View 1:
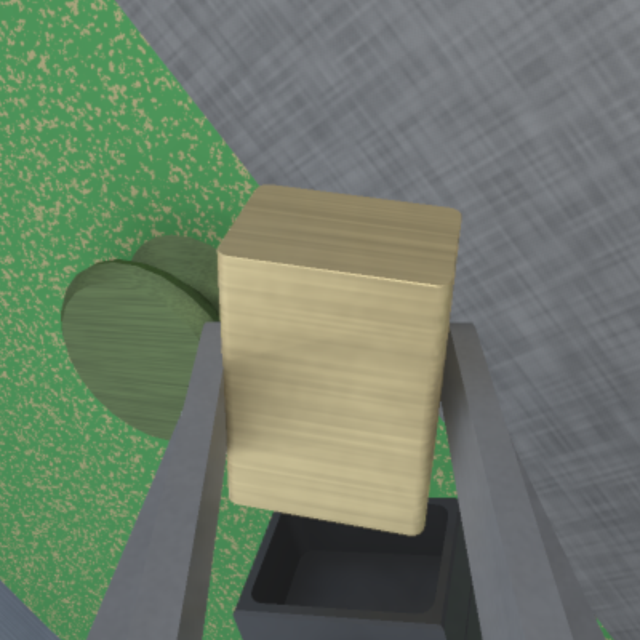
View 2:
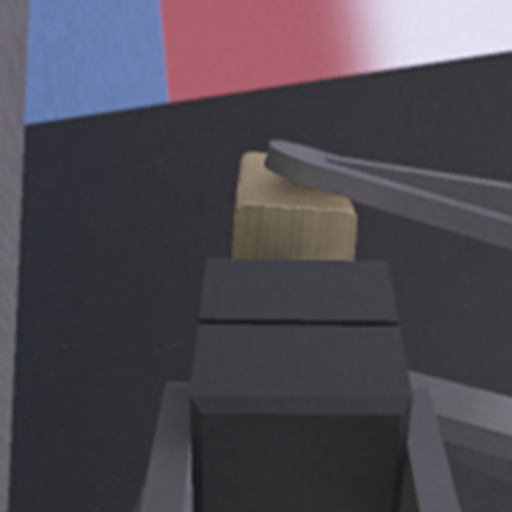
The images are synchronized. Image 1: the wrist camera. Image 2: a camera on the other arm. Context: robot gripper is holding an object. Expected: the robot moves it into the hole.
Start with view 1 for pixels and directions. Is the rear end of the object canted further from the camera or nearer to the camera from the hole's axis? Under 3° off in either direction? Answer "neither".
nearer
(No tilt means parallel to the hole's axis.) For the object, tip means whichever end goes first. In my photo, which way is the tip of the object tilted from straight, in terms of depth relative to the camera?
Away from the camera
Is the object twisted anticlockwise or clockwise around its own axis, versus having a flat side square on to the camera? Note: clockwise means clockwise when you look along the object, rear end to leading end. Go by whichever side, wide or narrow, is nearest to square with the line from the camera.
clockwise
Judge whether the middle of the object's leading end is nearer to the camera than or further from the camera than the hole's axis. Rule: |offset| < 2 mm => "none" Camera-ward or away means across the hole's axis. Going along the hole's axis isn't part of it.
none
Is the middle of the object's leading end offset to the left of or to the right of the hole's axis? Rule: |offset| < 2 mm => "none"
none
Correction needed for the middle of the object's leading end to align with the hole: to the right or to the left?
left
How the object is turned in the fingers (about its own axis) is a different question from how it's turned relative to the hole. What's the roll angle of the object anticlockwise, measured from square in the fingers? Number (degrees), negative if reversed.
-13
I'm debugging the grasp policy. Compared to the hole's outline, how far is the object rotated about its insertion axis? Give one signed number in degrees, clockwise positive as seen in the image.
-3°
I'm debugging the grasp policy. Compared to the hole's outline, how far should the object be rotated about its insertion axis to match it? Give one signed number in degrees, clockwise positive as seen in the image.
3°
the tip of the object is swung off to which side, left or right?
left
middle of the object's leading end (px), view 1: (336, 468)
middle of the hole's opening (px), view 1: (352, 551)
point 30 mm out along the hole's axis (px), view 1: (298, 375)
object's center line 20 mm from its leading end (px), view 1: (341, 343)
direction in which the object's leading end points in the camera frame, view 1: [-0.06, 0.89, 0.45]
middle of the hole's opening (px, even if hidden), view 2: (293, 361)
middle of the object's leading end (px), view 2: (290, 297)
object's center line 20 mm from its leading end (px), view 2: (286, 253)
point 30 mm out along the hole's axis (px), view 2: (290, 230)
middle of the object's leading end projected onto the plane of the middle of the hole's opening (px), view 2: (291, 369)
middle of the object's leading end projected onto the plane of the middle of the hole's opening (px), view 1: (360, 551)
